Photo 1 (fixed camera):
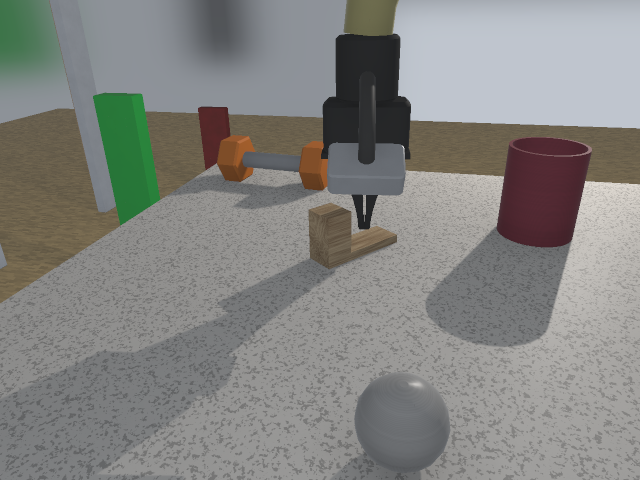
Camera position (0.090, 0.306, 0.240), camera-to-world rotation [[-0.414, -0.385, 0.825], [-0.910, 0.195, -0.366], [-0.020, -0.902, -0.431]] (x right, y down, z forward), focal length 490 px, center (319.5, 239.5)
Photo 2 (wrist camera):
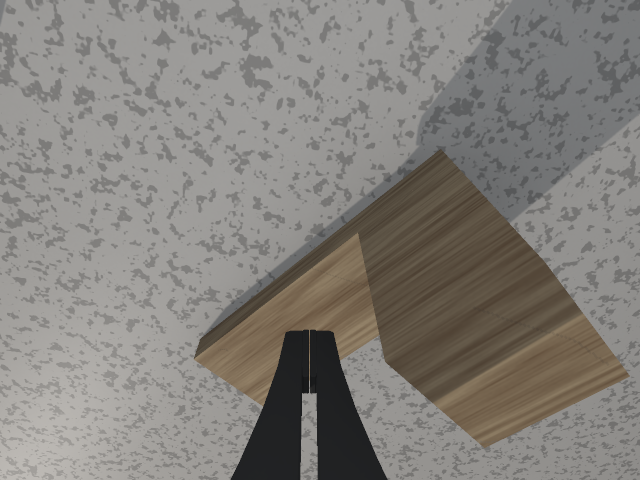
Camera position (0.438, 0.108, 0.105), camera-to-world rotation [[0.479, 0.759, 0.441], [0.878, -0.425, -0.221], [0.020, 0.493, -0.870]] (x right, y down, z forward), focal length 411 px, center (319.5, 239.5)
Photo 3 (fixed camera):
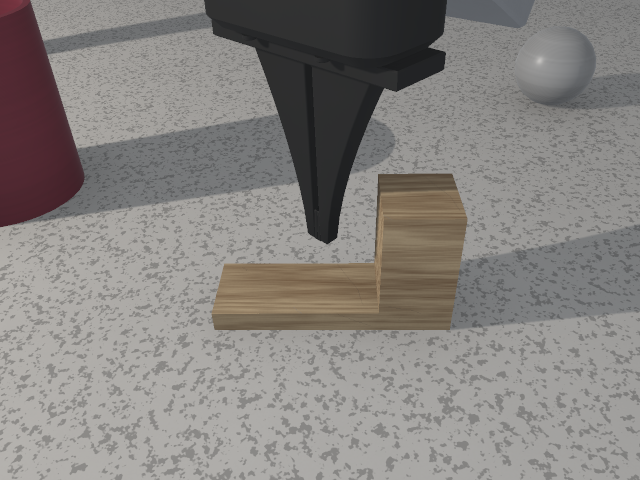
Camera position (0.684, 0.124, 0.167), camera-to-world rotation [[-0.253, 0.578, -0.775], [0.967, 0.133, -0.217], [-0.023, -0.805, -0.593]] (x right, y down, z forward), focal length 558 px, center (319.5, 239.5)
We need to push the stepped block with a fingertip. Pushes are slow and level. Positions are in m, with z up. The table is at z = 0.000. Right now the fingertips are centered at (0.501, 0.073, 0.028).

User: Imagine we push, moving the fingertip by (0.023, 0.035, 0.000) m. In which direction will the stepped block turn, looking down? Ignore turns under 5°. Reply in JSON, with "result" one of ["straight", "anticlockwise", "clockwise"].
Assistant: {"result": "anticlockwise"}

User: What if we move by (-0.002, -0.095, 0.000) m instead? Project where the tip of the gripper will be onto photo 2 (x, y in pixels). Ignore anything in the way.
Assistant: (28, 451)

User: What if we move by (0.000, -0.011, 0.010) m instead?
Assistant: (269, 385)

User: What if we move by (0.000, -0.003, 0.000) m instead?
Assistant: (299, 342)

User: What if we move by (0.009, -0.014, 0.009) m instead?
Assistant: (277, 409)

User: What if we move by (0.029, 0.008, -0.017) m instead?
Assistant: (377, 350)

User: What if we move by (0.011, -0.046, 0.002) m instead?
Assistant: (186, 429)

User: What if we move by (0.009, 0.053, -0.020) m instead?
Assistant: (494, 236)
